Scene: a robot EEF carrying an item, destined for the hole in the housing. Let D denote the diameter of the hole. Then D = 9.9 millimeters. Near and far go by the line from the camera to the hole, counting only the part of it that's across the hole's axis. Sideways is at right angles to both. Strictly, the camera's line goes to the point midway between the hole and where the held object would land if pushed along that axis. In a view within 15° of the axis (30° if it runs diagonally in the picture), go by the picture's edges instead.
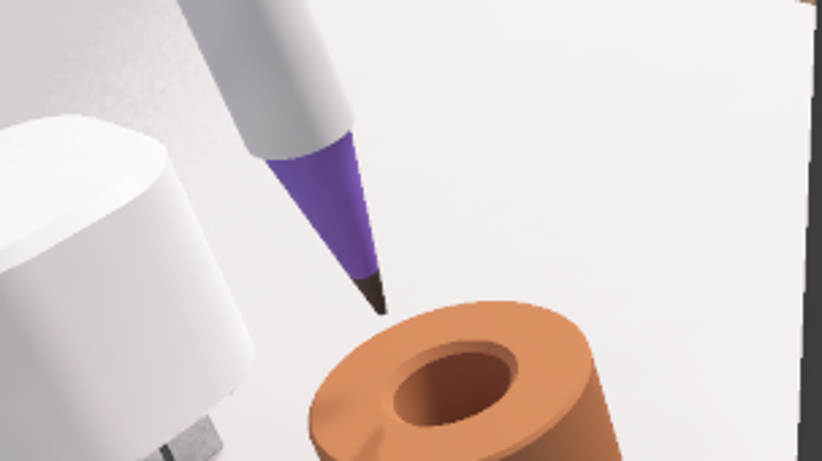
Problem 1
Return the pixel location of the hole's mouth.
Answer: (449, 381)

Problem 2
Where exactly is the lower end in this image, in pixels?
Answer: (382, 313)

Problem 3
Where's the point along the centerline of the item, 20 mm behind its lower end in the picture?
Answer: (288, 101)

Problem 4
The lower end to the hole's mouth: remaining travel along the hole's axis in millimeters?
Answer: 6.4 mm

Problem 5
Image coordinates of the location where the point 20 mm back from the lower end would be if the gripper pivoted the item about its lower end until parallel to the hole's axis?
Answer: (299, 97)

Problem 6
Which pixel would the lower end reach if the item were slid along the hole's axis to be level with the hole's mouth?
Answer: (405, 374)

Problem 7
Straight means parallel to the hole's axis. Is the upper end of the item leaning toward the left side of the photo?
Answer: Yes

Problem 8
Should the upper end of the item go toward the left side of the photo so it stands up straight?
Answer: No

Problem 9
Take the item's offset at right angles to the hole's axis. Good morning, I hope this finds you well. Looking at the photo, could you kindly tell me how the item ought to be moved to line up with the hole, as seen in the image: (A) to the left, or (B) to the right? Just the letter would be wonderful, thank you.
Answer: B

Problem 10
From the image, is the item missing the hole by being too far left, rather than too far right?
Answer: Yes

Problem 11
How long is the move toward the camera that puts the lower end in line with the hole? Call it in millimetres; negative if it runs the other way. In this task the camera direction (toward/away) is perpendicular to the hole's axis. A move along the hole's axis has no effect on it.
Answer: 3.2

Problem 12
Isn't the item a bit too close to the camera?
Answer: No
